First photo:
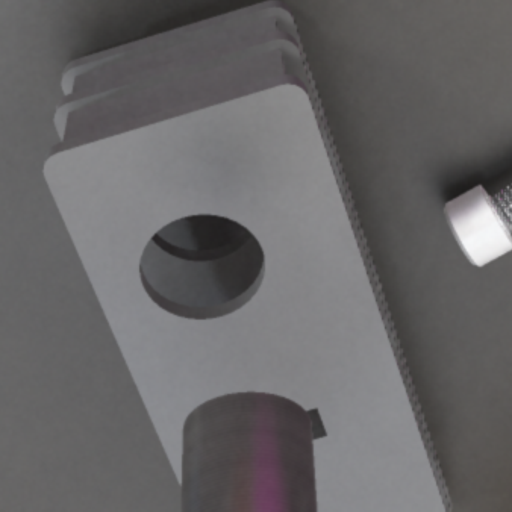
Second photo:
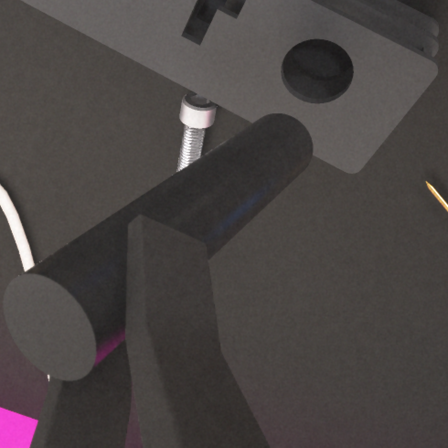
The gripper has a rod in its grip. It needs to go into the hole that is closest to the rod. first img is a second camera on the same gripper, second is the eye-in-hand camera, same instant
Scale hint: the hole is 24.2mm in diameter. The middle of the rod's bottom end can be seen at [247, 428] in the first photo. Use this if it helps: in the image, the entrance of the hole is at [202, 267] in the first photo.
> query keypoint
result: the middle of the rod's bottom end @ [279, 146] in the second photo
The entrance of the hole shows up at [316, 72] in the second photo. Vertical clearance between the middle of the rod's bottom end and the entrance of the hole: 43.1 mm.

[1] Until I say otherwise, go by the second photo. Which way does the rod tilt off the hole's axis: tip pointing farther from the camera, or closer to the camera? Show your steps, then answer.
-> Tip at [279, 146]
50 mm back along its center line: [204, 204]
If it were straight, that would be at [240, 249]
The difference has a component of 24.4 px closer to the camera
At about 3.12 px/mm, that's 24.4 / 3.12 = 7.8 mm
Its tail end leans asin(7.8 / 50) = 9° that way, so its tip points farther from the camera
Answer: Farther
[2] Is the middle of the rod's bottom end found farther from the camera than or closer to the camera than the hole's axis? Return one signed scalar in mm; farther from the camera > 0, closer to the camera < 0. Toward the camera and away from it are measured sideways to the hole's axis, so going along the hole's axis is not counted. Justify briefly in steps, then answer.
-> The second photo: tip at [279, 146], hole at [316, 72]
The first photo: tip at [247, 428], hole at [202, 267]
Let g be the gap along the axis, d the offset away from the second photo's camera, and s the offset to the right in the second photo
s ≈ -2.9 mm
In the second photo it looks 23.8 mm out along the axis: 0.43 g + 0.9 d + 0.01 s = 23.8
In the first photo it looks 25.1 mm out along the axis: 0.59 g - 0.39 d - 0.71 s = 25.1
Solving: g = 43.0 mm, d = 5.9 mm
Answer: +5.9
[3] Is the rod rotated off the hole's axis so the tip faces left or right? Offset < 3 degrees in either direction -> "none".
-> Right
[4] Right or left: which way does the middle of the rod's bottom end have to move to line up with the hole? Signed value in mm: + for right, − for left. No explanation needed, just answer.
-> +2.9
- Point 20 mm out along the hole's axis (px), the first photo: [204, 336]
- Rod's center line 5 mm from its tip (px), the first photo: [248, 458]
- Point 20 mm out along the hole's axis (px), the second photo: [307, 98]
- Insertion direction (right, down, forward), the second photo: [0.39, -0.55, 0.74]
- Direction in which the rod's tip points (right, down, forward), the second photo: [0.56, -0.33, 0.76]
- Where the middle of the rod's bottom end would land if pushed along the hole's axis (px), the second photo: [302, 84]
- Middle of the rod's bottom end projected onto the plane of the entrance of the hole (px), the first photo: [237, 265]
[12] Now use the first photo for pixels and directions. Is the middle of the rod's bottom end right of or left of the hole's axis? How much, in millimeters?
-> Right, 6.6 mm
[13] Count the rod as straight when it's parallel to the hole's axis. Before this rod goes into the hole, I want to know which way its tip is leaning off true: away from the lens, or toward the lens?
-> Toward the lens
